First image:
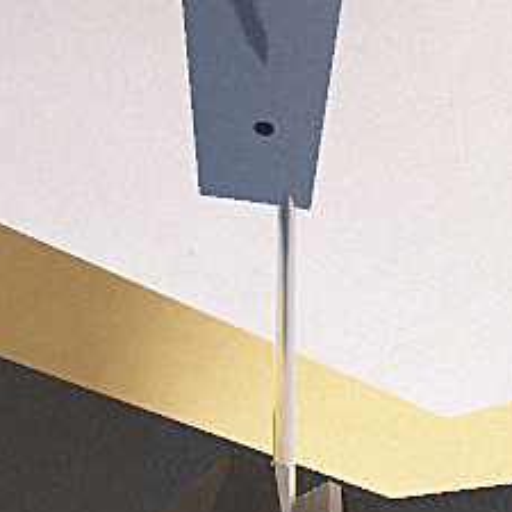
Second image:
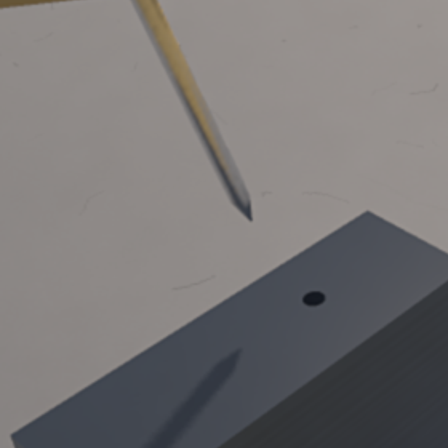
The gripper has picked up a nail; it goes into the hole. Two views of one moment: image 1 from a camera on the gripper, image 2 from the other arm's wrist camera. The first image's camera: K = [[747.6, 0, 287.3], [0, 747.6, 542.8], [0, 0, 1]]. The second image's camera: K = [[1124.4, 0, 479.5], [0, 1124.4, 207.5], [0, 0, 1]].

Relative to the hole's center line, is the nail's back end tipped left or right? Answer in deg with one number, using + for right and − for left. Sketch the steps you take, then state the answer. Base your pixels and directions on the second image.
Tip at (251, 220)
20 mm back along its center line: (180, 75)
If it were straight, that would be at (225, 59)
The difference has a component of 46.7 px left
At about 10.36 px/mm, that's 46.7 / 10.36 = 4.5 mm
Its back end leans asin(4.5 / 20) = 13° that way, so its tip points right
Answer: -13
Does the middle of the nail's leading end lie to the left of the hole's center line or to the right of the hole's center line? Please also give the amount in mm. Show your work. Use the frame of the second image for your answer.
Tip at (251, 220), hole at (314, 298)
Gap along the axis ≈ 11.6 mm
Pushed straight in, it lands at (263, 301)
Its miss has a component of 50.0 px left
Scale that way ≈ 8.75 px/mm
Offset = 50.0 / 8.75 = 5.7 mm
Answer: 5.7 mm left
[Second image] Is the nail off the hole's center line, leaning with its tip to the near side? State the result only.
no
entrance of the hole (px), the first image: (264, 128)
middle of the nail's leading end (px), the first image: (286, 191)
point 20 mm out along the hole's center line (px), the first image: (246, 265)
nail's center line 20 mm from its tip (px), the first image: (285, 320)
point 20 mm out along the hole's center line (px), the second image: (296, 154)
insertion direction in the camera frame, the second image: [0.01, 0.81, 0.59]
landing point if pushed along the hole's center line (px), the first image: (296, 110)
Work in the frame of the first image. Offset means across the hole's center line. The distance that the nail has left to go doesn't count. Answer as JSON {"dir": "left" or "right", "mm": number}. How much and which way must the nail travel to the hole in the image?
{"dir": "left", "mm": 3.9}
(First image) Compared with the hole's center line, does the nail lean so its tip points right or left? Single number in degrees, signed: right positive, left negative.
-4
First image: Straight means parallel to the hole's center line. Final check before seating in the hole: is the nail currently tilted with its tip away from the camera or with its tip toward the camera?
It is tilted with its tip 13° away from the camera.
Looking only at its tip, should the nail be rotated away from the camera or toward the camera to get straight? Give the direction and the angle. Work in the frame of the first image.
Toward the camera, 13°
